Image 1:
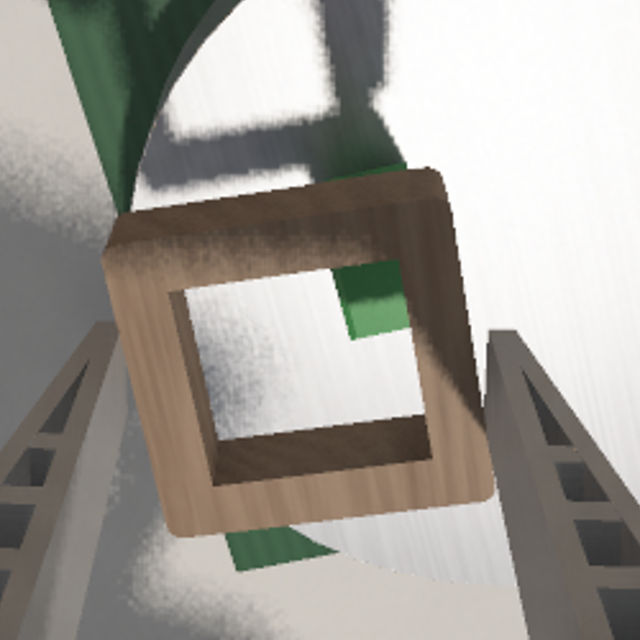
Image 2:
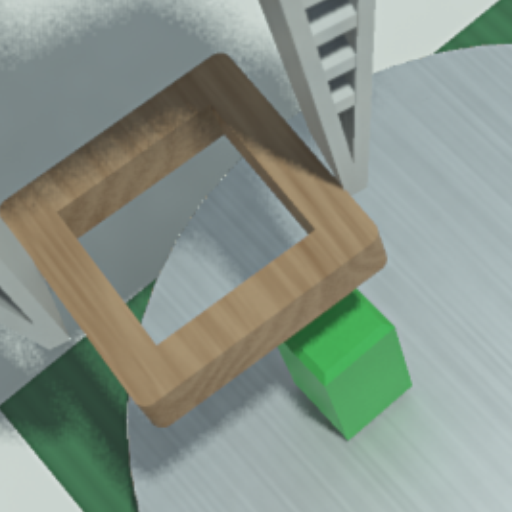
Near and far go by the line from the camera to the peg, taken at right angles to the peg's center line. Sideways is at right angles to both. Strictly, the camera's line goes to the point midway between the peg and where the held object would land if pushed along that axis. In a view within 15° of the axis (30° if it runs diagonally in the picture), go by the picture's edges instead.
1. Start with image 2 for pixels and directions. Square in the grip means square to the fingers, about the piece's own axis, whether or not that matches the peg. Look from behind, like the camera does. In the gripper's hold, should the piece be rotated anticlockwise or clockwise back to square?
It should be rotated clockwise by 10 degrees.

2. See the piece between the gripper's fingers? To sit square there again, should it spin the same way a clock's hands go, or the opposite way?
It should spin the same way as a clock's hands, by 10°.

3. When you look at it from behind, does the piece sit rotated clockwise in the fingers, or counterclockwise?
counterclockwise

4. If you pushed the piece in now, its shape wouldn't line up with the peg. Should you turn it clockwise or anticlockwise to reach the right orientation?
Turn it anticlockwise.

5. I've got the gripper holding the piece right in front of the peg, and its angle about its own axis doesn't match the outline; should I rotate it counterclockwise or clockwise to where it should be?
Rotate it 4° counterclockwise.

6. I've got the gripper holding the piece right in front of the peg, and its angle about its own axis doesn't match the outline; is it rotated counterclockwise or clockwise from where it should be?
It's rotated 4° clockwise from where it should be.

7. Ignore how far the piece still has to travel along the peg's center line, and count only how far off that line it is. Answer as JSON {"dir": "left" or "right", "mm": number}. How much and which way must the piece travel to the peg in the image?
{"dir": "right", "mm": 12.4}

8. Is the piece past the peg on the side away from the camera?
Yes

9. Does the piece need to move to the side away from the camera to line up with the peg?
No

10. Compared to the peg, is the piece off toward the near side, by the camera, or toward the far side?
Toward the far side, 7.7 mm.
